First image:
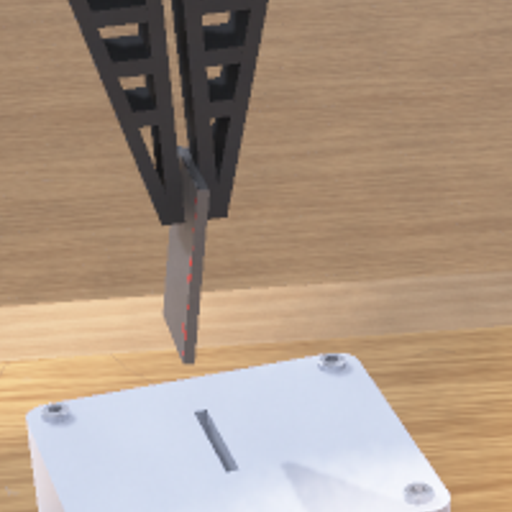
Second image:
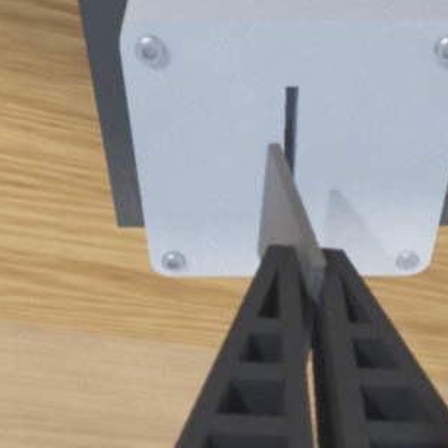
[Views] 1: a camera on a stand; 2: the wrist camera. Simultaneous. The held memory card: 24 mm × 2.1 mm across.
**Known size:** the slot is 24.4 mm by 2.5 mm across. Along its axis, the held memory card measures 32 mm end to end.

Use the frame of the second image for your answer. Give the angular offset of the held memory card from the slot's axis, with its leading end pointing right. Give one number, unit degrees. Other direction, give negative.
-11
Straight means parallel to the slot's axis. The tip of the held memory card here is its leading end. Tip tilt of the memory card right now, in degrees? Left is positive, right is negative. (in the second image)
+11°
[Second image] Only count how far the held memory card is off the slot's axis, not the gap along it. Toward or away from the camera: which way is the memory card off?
Toward the camera
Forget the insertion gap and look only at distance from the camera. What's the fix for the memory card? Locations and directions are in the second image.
Move it away from the camera.
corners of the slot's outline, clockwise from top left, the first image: (193, 412), (206, 409), (239, 469), (226, 472)
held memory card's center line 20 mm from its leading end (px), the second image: (291, 272)
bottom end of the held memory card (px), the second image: (267, 199)
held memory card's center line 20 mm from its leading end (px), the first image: (187, 233)
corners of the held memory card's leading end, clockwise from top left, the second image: (267, 142), (279, 142), (267, 250), (256, 251)
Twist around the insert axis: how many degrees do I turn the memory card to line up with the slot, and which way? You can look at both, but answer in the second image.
5°, counterclockwise
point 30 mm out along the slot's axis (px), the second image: (296, 242)
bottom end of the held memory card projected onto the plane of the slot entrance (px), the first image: (187, 440)
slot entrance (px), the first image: (216, 440)
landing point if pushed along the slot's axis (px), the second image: (265, 132)
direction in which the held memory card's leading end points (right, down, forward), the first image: [-0.11, 0.88, 0.46]
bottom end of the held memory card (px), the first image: (178, 340)
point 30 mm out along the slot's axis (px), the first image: (203, 291)
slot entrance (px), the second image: (290, 140)
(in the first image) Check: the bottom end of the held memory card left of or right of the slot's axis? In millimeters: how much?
5.2 mm left
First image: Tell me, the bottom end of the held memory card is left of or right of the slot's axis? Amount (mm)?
5.2 mm left
